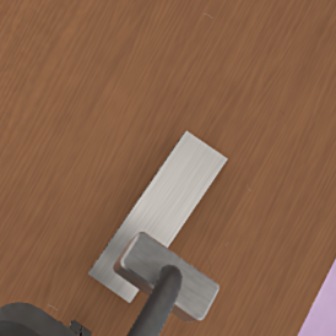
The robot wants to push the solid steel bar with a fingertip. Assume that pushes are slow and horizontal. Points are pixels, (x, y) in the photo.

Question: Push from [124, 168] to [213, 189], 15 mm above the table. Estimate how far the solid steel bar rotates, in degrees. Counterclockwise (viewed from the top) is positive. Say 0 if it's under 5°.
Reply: -38
